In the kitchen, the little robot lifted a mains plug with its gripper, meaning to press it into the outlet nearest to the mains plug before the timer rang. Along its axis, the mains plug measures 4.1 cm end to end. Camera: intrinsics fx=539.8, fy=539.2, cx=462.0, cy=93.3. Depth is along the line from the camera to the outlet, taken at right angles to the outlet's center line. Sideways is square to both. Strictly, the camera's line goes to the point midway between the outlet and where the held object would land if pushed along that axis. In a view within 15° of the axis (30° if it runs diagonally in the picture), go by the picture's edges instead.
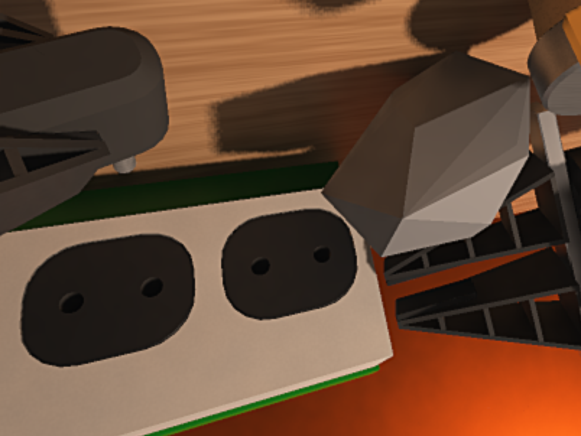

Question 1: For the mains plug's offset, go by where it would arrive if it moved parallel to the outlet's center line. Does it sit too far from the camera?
Yes.
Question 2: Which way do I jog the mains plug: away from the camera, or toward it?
toward
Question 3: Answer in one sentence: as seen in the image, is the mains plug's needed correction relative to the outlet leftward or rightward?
Its needed correction is leftward.
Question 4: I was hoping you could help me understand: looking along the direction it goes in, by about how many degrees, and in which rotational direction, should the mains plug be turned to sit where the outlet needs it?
20° clockwise
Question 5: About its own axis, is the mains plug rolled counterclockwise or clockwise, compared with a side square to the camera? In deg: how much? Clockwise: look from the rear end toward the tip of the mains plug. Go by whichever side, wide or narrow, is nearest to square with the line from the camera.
1° clockwise
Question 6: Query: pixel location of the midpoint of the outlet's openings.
(112, 294)
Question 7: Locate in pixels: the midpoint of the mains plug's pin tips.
(75, 183)
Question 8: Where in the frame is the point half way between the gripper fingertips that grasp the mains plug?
(65, 112)
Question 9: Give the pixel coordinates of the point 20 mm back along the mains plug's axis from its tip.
(53, 139)
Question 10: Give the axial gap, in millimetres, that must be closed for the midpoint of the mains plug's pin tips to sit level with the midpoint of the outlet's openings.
54.5 mm
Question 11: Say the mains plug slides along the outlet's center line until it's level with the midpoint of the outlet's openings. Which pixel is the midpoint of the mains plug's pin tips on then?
(113, 258)
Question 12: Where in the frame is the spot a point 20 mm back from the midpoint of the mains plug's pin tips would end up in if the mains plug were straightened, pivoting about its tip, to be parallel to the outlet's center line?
(52, 139)
